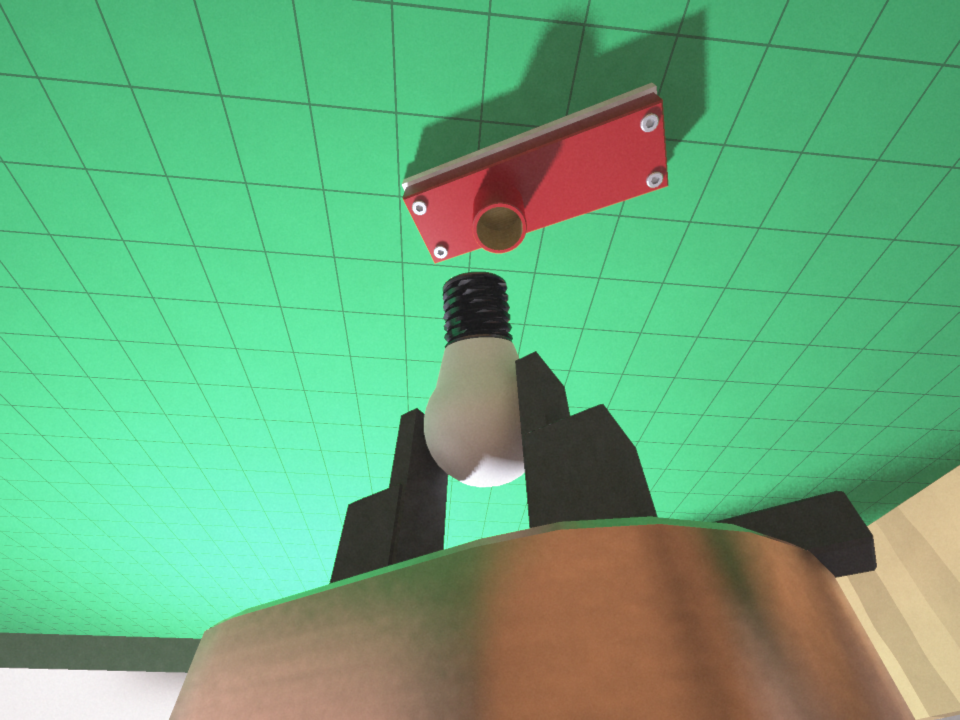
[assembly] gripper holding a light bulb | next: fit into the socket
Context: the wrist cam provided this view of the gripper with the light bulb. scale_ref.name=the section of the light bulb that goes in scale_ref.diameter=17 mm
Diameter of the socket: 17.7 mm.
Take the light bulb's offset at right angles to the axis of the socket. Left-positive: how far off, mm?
8.0 mm
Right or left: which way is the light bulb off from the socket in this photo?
It's off to the left.
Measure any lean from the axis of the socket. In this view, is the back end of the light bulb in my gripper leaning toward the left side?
No
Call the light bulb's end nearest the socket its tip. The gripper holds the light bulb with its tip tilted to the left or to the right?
The tip is tilted to the left.
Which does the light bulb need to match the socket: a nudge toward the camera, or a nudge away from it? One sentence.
It needs a nudge away from the camera.
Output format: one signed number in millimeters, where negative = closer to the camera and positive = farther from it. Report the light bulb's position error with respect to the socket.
-15.3
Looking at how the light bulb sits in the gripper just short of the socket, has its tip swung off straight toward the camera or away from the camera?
Its tip has swung 30° toward the camera.
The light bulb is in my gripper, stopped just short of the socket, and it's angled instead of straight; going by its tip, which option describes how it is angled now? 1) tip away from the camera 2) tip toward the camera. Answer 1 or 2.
2
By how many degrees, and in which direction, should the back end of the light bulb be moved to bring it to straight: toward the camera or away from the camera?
30°, toward the camera
